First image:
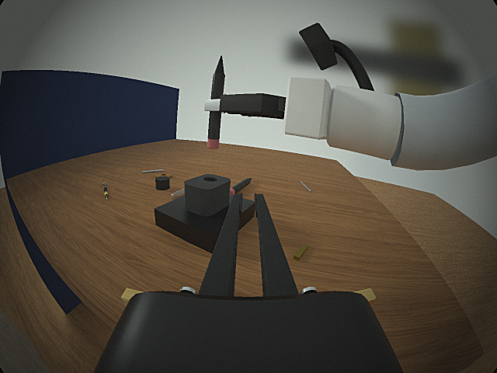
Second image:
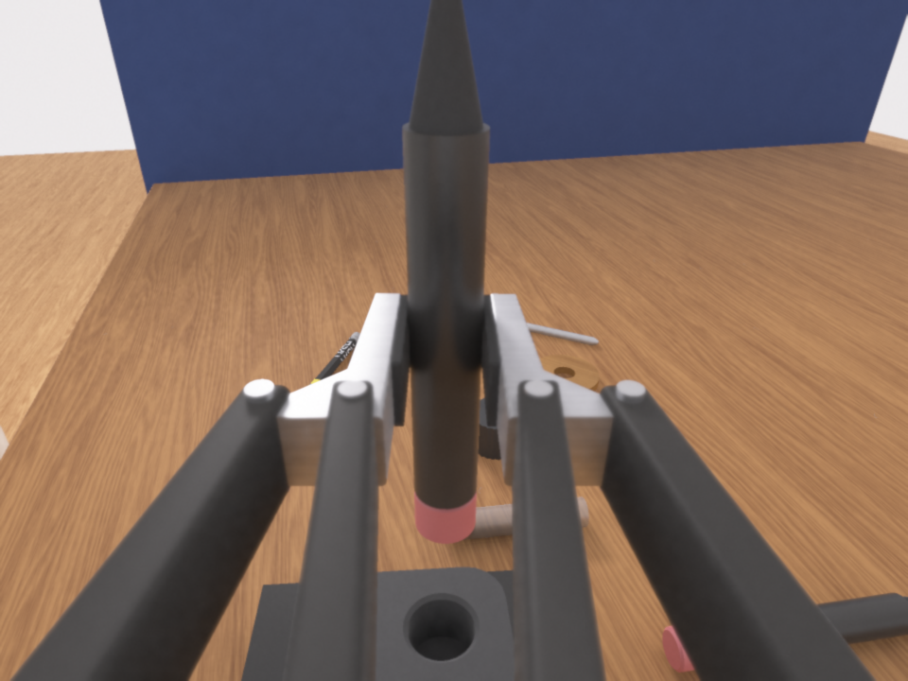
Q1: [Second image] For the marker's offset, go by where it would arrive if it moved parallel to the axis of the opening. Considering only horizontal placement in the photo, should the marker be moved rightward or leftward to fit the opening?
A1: It should be moved leftward.
